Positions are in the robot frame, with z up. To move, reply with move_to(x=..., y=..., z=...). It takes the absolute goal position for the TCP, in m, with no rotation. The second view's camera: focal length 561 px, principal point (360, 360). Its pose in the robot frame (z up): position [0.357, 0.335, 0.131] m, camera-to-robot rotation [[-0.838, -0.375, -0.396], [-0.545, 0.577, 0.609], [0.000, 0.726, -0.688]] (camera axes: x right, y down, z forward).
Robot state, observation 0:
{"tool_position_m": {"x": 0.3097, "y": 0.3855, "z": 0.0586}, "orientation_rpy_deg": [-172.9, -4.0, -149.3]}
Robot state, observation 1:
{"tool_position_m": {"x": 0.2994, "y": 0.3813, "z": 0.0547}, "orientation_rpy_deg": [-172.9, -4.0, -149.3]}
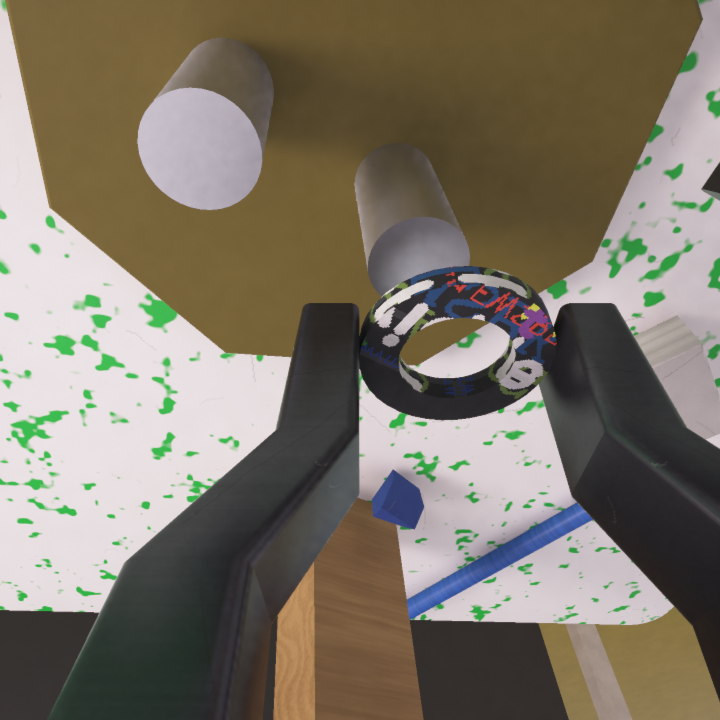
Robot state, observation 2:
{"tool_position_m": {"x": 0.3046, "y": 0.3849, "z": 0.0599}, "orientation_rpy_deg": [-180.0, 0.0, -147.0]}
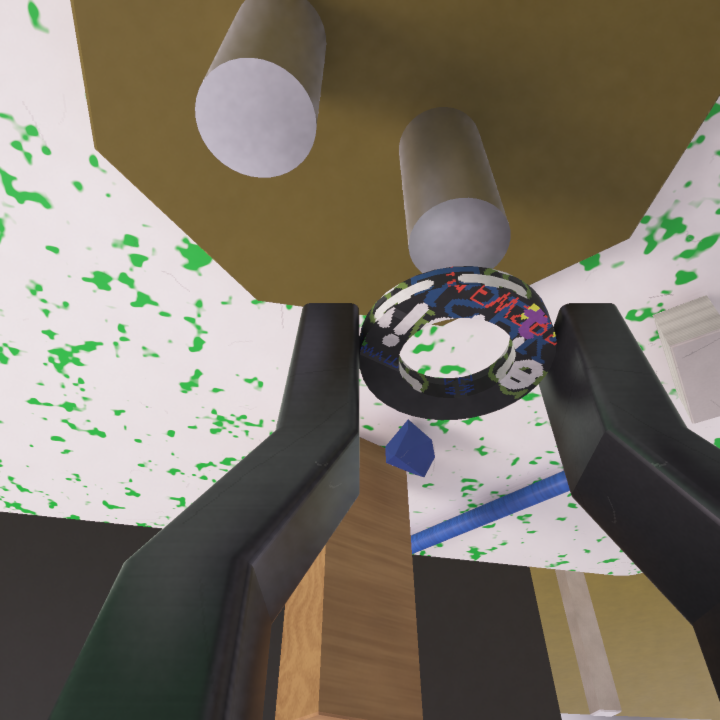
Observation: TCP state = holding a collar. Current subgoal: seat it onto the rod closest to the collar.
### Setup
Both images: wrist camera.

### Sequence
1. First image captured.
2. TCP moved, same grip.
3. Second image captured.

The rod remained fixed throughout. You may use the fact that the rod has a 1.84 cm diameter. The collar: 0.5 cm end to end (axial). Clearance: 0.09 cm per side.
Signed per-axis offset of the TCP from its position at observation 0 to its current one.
{"x": -0.0051, "y": -0.0006, "z": 0.0013}
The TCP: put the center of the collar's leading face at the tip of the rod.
move_to(x=0.3096, y=0.3747, z=0.0460)
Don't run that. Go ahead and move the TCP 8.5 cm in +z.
move_to(x=0.3046, y=0.3849, z=0.1449)
